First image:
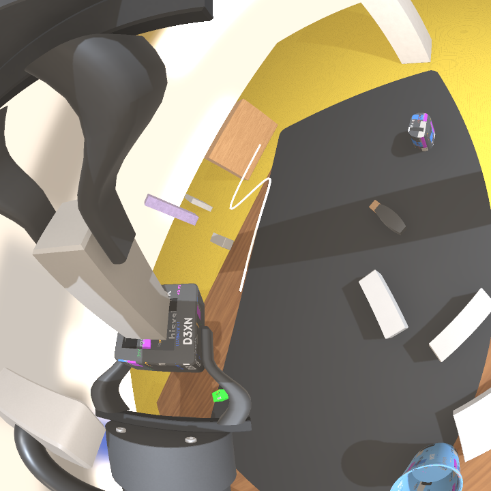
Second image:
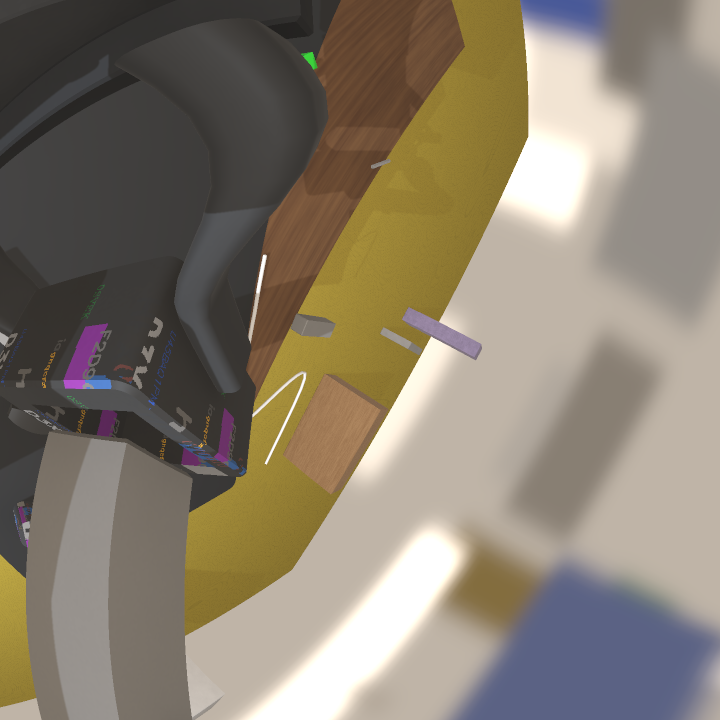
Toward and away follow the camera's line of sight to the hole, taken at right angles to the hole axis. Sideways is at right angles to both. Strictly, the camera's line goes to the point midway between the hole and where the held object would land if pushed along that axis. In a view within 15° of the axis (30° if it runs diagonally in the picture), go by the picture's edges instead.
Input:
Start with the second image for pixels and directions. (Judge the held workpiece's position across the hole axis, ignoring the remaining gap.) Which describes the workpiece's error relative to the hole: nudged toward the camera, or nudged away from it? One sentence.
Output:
It's nudged away from the camera.
